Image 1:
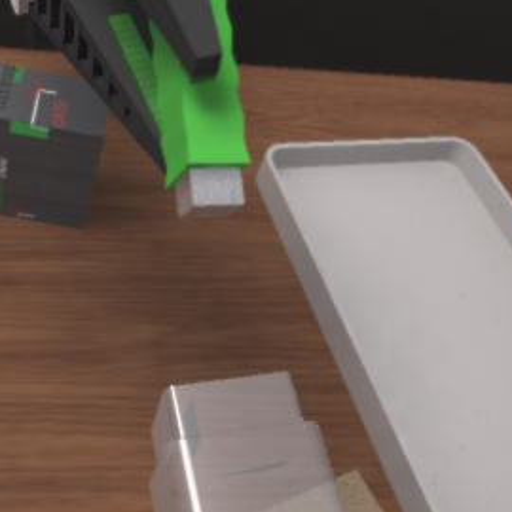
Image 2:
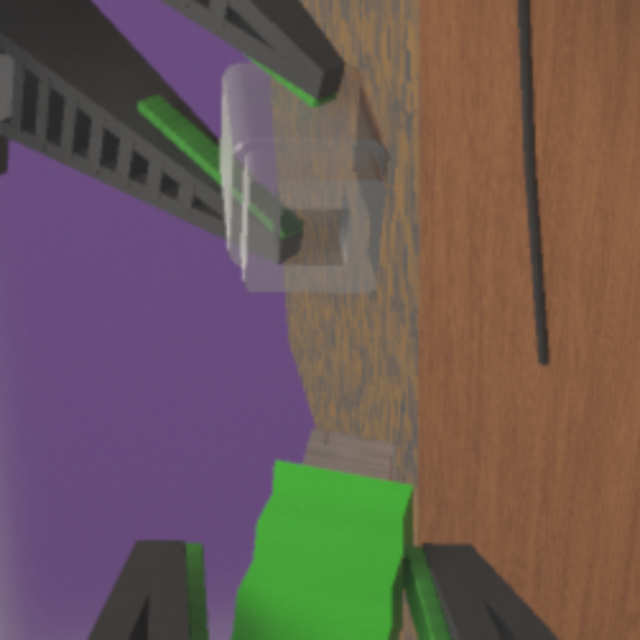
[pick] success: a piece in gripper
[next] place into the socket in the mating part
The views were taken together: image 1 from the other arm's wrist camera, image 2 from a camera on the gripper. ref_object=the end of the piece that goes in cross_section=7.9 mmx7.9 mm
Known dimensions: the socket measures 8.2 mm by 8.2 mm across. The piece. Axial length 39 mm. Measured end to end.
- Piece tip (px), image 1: [210, 211]
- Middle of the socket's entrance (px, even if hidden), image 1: [217, 403]
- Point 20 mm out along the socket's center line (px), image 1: [185, 268]
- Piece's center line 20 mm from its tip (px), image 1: [196, 90]
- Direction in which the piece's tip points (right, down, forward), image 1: [0.08, 0.94, -0.32]
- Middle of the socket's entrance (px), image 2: [313, 237]
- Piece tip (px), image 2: [353, 463]
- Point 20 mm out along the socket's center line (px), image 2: [338, 350]
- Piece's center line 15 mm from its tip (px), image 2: [325, 593]
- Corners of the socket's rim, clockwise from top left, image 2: [281, 208], [350, 209], [345, 265], [278, 265]
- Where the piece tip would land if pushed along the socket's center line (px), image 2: [315, 279]
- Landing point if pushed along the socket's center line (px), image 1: [261, 398]

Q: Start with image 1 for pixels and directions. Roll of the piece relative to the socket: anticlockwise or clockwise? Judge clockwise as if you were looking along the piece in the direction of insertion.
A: Anticlockwise

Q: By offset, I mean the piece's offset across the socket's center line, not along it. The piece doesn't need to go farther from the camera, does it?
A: No, it doesn't.

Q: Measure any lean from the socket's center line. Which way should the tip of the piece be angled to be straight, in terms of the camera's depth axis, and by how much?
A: Toward the camera, 16.6°

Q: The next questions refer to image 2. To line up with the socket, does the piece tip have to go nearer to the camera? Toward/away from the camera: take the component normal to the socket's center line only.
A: Yes

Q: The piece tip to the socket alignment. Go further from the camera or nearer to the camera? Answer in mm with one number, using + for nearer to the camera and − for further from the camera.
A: +6.0
